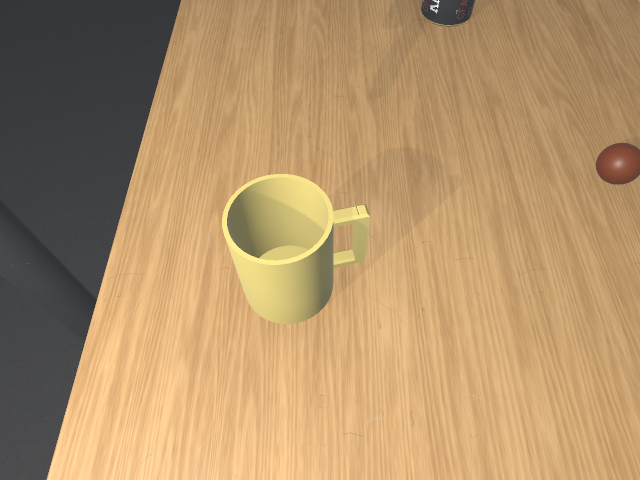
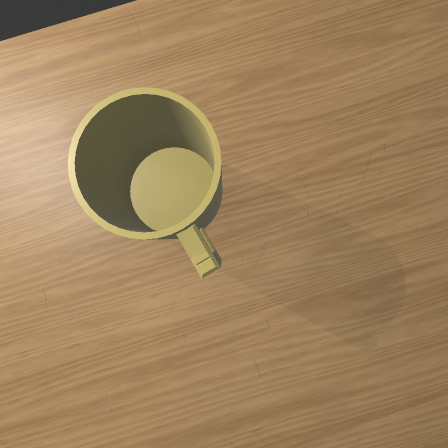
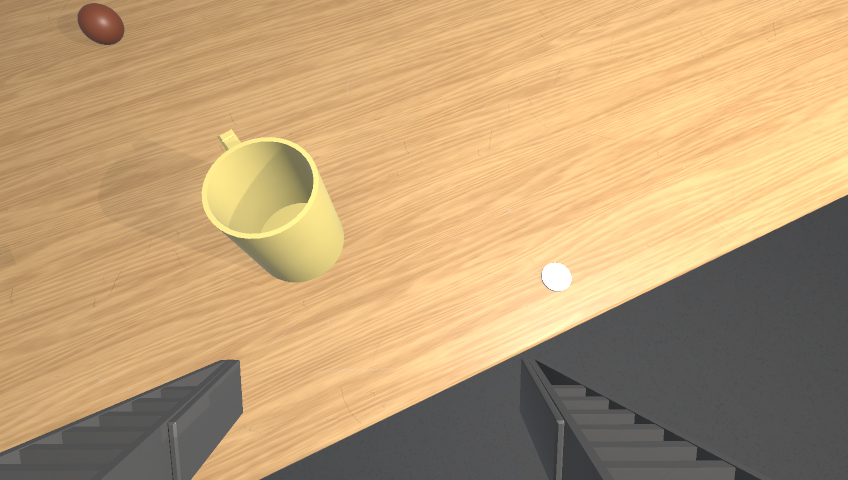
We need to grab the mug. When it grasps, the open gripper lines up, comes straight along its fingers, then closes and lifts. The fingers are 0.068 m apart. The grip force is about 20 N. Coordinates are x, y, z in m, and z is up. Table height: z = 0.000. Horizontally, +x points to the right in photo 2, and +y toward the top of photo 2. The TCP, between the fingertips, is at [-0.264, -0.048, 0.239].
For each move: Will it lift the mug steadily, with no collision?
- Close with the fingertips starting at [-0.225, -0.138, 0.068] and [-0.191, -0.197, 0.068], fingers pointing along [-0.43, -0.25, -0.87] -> Yes
